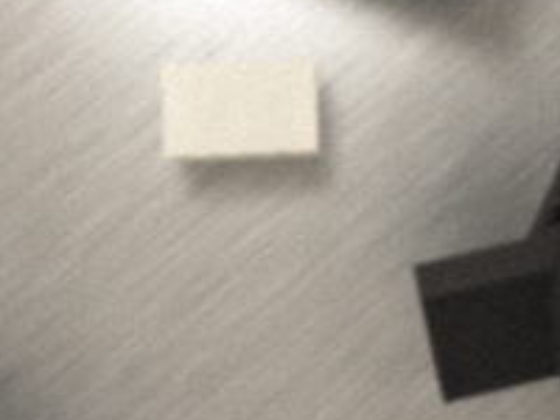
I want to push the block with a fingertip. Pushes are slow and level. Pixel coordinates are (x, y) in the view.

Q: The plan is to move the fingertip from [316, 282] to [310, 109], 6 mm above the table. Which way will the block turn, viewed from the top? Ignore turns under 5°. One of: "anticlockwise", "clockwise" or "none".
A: anticlockwise

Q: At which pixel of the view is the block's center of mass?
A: [244, 111]

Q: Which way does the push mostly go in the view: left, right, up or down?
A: up
